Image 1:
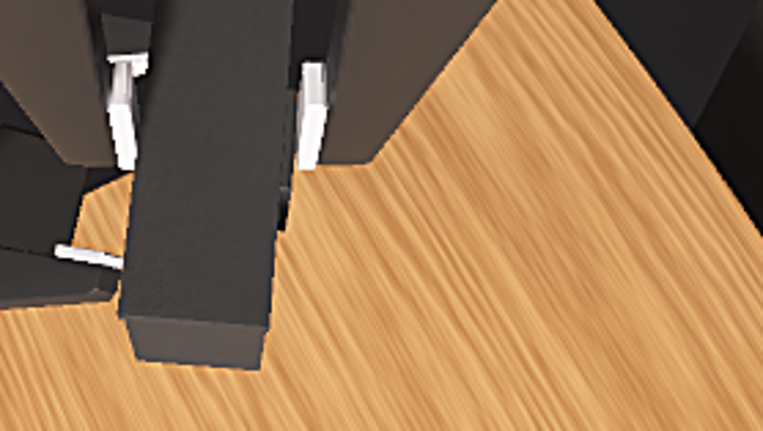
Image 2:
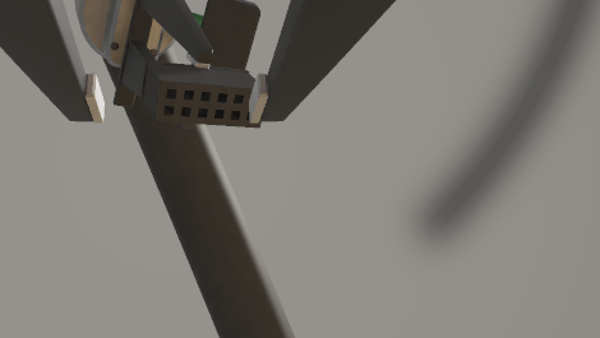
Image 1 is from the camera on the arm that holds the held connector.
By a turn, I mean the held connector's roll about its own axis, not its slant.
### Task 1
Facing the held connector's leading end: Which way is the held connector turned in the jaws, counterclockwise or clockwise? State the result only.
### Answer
Counterclockwise
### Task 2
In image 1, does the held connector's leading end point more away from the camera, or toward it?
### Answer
Away
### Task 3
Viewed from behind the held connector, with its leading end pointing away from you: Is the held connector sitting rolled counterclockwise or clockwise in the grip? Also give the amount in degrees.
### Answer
Clockwise, 4.9°
